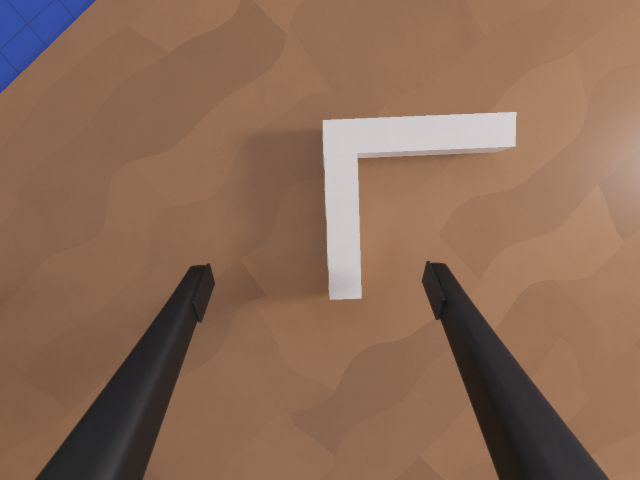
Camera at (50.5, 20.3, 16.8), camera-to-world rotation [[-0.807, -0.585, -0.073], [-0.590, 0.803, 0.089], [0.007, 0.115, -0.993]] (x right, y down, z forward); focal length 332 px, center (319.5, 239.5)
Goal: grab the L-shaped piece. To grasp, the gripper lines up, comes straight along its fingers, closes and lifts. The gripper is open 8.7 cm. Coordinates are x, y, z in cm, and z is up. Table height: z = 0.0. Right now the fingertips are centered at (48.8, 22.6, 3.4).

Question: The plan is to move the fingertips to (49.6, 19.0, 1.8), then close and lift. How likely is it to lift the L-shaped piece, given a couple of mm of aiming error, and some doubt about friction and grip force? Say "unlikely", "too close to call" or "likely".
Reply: too close to call

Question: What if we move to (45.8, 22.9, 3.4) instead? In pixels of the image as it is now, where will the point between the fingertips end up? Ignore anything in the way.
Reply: (371, 318)

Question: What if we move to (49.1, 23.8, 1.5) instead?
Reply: (298, 278)

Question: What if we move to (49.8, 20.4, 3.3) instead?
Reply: (329, 213)

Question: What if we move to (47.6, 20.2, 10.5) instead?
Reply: (440, 284)

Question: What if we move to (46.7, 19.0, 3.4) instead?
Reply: (412, 230)

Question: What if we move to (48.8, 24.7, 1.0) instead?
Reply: (293, 295)

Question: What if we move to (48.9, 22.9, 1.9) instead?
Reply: (312, 269)
